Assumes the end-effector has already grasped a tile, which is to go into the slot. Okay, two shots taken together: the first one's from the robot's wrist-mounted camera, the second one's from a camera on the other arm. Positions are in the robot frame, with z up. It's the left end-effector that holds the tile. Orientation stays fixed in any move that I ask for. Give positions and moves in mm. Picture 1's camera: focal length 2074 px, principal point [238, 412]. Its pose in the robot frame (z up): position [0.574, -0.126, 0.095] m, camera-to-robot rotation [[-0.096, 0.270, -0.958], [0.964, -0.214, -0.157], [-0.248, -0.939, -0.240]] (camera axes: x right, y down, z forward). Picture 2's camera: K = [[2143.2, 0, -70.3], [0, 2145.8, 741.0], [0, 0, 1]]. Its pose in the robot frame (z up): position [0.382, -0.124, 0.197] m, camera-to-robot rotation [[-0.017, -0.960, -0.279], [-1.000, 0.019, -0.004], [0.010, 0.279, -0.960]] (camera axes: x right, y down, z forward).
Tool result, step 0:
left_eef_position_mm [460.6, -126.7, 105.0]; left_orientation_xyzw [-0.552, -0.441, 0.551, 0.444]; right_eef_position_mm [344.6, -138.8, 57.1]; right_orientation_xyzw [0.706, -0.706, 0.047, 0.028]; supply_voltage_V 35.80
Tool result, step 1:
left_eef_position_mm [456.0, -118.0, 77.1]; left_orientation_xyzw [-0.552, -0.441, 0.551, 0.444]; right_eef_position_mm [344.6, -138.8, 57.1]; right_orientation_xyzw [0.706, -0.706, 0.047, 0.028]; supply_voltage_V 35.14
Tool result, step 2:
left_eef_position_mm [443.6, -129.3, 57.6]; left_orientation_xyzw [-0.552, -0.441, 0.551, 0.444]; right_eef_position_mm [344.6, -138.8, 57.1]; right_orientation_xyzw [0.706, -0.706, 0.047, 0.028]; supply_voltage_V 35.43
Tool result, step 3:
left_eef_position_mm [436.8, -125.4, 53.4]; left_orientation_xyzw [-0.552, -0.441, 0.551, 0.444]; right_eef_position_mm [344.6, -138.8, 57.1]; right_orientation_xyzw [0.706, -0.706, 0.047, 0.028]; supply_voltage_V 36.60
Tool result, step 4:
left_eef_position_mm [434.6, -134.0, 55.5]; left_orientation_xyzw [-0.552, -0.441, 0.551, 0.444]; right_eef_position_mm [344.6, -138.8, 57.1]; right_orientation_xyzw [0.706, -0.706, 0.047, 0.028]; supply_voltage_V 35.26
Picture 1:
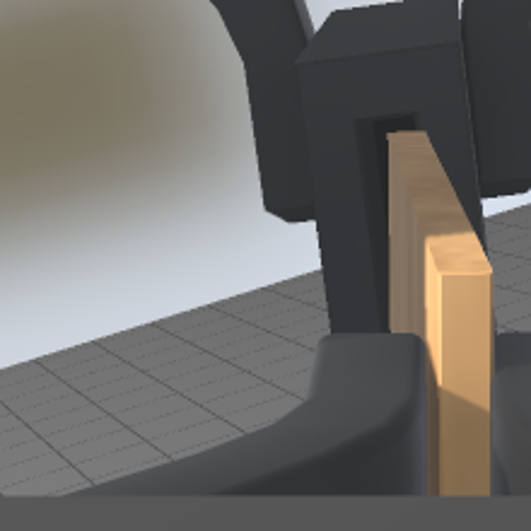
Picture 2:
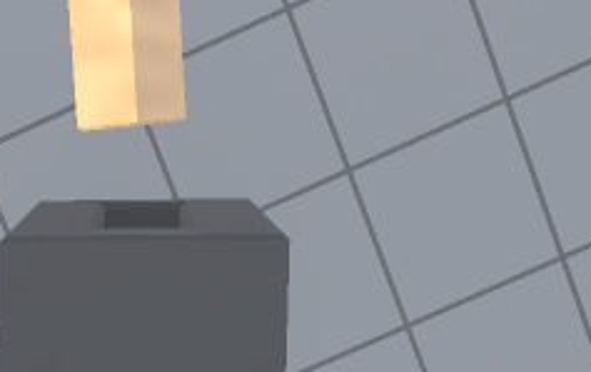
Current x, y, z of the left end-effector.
[434.6, -134.0, 55.5]
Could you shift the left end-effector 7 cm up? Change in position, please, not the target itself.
[0.0, 0.0, 70.0]
